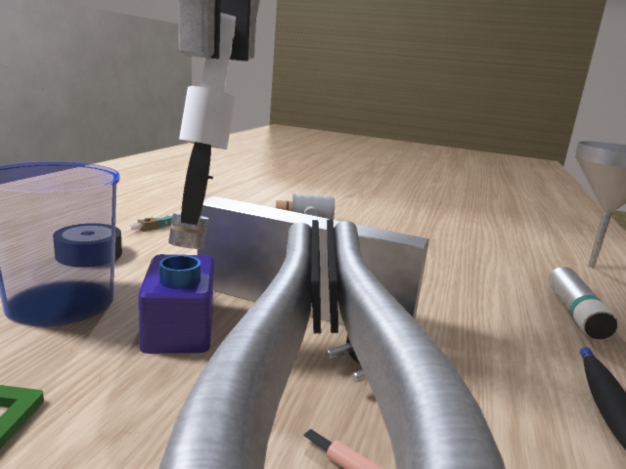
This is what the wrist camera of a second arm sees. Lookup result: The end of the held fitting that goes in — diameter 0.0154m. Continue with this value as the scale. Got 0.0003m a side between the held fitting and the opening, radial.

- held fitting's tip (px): (186, 245)
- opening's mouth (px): (180, 262)
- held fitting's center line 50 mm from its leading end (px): (205, 133)
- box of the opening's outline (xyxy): [162, 256, 197, 269]
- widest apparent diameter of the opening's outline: 35 px
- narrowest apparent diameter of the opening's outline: 14 px
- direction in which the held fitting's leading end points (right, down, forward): [-0.19, 0.98, 0.07]
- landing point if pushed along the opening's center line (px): (185, 270)
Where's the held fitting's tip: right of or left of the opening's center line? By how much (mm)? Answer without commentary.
right, 2 mm
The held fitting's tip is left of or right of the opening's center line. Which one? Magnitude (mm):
right, 2 mm
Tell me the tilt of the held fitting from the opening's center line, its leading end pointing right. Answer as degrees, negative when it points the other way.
-9
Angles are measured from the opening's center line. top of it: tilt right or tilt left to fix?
left
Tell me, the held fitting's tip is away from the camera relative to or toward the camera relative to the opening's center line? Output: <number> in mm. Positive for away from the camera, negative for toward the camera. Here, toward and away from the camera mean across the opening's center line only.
-9
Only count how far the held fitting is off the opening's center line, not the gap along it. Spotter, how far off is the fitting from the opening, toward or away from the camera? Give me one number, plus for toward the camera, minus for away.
+9 mm
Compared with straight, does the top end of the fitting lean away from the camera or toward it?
away
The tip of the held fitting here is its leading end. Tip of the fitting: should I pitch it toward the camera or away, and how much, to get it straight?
Away, 13°
